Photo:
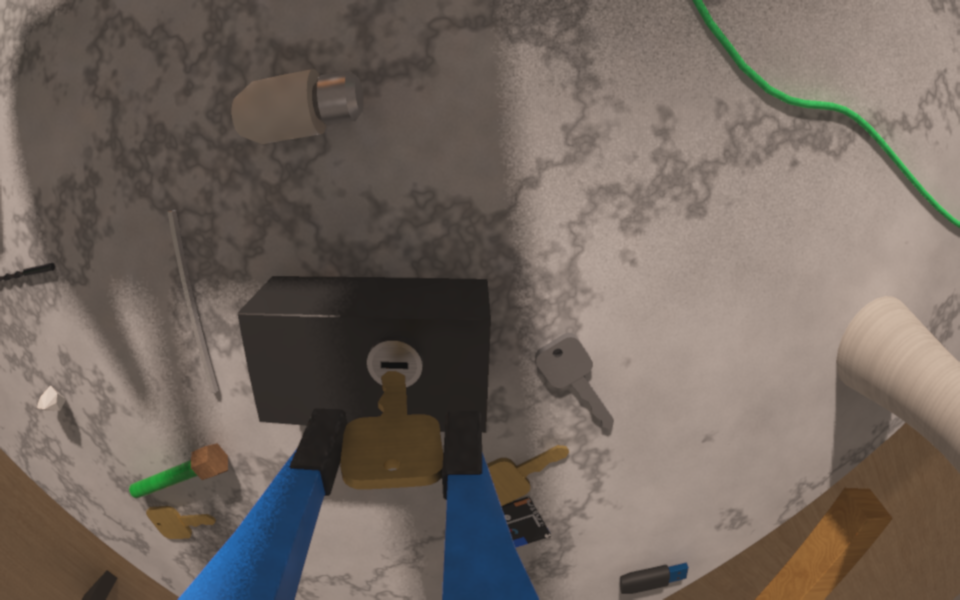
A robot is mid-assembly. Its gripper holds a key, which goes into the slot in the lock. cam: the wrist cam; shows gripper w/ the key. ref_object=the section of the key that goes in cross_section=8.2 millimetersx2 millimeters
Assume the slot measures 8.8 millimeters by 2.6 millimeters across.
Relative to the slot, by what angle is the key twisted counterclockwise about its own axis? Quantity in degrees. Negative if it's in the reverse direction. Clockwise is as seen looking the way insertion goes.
+1
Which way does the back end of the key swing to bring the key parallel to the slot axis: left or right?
Left
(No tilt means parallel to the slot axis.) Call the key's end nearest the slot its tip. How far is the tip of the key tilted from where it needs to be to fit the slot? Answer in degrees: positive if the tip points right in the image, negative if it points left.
-7°
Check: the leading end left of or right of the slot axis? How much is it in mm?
Left, 0.2 mm
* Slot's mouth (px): [394, 365]
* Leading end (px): [391, 373]
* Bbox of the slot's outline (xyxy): [380, 361, 408, 369]
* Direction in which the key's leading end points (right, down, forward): [-0.14, -0.39, 0.91]
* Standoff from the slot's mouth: 5.0 mm
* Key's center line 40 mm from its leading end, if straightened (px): [370, 459]
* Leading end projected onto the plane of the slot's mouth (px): [393, 365]
